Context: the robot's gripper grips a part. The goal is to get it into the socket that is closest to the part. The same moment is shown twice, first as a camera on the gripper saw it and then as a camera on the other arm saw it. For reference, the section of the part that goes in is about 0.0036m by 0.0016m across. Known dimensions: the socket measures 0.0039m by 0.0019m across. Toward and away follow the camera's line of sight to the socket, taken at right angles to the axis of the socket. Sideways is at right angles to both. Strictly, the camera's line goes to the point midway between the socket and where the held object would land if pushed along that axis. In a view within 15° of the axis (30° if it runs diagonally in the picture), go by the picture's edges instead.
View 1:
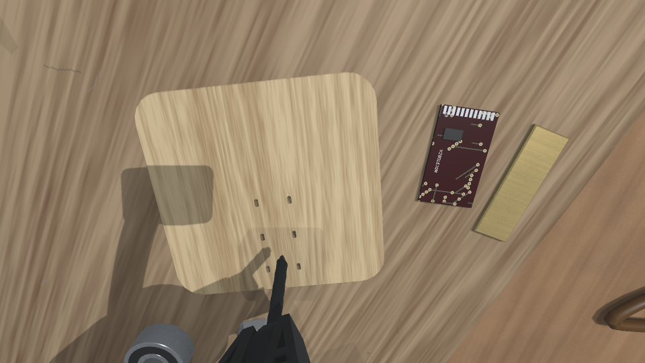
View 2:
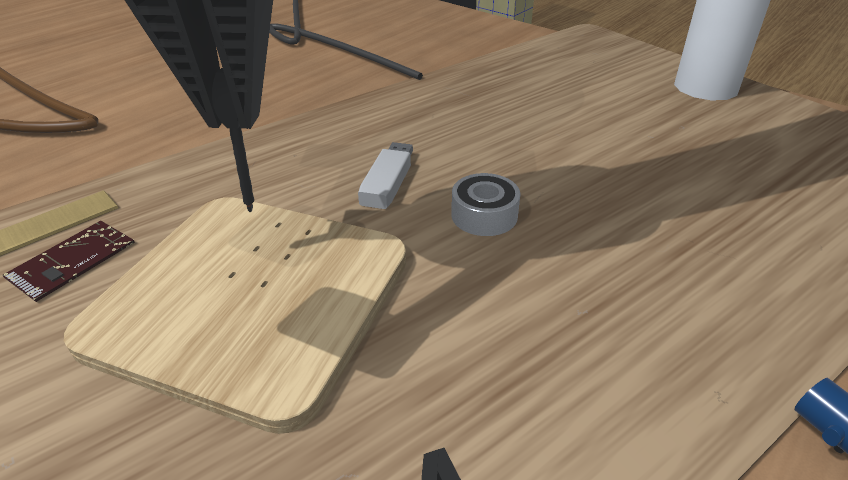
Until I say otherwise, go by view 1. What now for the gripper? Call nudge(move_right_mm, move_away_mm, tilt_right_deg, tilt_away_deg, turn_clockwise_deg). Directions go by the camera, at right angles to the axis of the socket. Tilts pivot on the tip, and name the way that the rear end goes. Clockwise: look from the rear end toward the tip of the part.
nudge(2.9, -0.1, -3, -5, 17)

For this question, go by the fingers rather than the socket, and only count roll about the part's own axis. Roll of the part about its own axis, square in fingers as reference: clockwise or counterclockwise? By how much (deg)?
Can't tell exactly from this view: somewhere between 22° clockwise and 10° counterclockwise. I'd look again from closer, or from another side.

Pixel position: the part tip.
(283, 257)

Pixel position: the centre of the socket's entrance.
(294, 234)

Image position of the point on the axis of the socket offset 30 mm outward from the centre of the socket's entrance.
(287, 268)

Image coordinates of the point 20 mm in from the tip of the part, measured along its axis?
(278, 290)

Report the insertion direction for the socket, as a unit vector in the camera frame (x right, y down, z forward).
[0.00, -0.30, 0.95]

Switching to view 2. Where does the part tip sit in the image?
(250, 210)

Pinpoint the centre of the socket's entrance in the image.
(256, 248)

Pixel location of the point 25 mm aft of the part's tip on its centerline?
(240, 155)

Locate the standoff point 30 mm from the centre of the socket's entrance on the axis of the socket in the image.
(242, 192)

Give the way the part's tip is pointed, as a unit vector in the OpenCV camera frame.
[-0.01, 0.83, 0.56]

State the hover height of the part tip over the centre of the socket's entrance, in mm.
21.9

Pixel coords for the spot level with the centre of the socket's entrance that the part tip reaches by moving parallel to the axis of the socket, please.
(260, 251)

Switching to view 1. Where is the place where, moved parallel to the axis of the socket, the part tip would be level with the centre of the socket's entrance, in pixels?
(288, 233)
